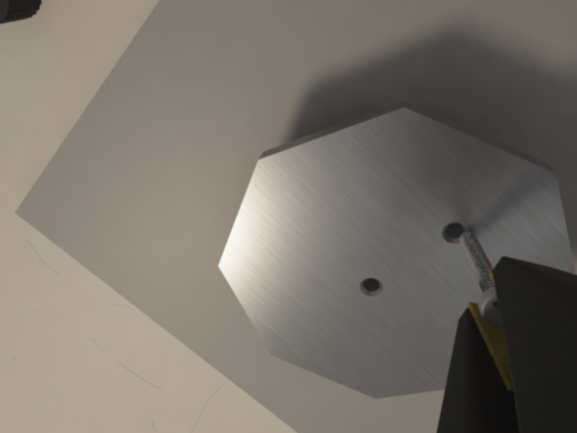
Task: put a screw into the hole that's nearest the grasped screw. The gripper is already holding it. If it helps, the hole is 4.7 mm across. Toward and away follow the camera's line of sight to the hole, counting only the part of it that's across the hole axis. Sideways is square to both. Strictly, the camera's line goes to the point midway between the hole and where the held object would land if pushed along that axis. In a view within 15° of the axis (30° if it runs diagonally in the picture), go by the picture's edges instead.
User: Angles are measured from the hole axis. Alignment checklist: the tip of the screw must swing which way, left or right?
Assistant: right

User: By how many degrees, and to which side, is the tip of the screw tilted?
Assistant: 4° to the left

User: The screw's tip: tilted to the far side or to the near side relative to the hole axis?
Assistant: far side

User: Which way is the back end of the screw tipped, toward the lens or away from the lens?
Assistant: Toward the lens

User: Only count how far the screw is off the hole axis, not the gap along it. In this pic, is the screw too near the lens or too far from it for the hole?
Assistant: Too far

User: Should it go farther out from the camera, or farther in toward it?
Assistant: Farther in toward the camera, 2.1 mm.

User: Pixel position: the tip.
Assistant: [467, 238]

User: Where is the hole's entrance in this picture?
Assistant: [455, 232]

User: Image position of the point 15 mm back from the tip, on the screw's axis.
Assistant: [481, 266]

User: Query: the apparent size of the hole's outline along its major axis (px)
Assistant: 20

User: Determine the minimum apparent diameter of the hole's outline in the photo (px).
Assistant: 16

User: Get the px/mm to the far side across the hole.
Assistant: 3.4

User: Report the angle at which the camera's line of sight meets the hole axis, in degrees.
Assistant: 33

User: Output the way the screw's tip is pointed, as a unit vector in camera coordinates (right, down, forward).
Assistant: [0.17, -0.37, 0.91]

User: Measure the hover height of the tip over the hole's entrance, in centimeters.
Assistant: 0.04

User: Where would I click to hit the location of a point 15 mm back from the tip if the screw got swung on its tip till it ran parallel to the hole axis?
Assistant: [478, 274]

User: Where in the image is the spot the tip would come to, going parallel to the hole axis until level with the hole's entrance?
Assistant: [467, 237]

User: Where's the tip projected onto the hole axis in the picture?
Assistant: [455, 233]
